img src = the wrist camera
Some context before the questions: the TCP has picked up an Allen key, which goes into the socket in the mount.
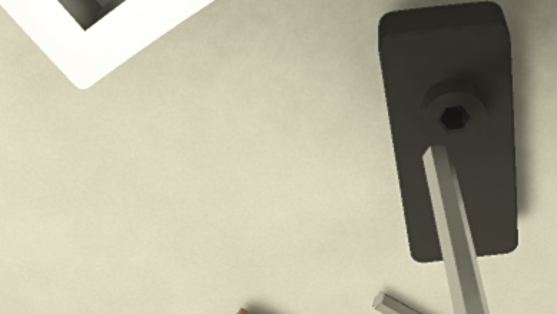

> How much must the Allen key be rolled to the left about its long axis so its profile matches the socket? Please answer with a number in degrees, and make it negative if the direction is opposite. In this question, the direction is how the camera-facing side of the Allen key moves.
+7
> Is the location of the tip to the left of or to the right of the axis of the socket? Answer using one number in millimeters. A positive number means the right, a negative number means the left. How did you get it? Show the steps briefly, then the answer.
Tip at (436, 154), socket at (455, 119)
Gap along the axis ≈ 10.4 mm
Pushed straight in, it lands at (433, 125)
Its miss has a component of 22.4 px to the left
Scale that way ≈ 5.15 px/mm
Offset = 22.4 / 5.15 = 4.3 mm
Answer: -4.3
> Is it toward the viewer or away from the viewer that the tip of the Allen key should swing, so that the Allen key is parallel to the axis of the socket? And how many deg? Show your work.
If it were straight, the Allen key would be seen about 34° from end-on
It's seen about 37° from end-on
Its rear end leans 37 - 34 = 3° away from the viewer, so its tip points toward the viewer
Answer: away, 3°
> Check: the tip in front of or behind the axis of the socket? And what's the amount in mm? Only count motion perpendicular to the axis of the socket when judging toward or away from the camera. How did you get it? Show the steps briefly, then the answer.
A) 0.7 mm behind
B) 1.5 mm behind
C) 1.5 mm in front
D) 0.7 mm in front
Tip at (436, 154), socket at (455, 119)
Gap along the axis ≈ 10.4 mm
Pushed straight in, it lands at (433, 125)
Its miss has a component of 2.8 px away from the viewer
Scale that way ≈ 4.29 px/mm
Offset = 2.8 / 4.29 = 0.7 mm
Answer: A
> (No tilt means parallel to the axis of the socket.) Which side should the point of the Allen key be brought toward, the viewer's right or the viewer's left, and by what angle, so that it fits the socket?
The viewer's right, 4°
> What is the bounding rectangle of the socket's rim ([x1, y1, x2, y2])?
[440, 107, 469, 131]
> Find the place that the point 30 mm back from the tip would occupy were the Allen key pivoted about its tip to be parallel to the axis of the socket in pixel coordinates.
(448, 262)
